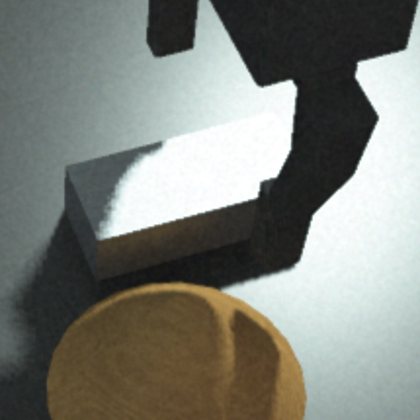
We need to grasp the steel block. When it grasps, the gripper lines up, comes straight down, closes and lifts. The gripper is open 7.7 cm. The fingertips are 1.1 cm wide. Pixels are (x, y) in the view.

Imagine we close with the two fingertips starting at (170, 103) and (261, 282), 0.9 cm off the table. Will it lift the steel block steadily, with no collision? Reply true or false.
true
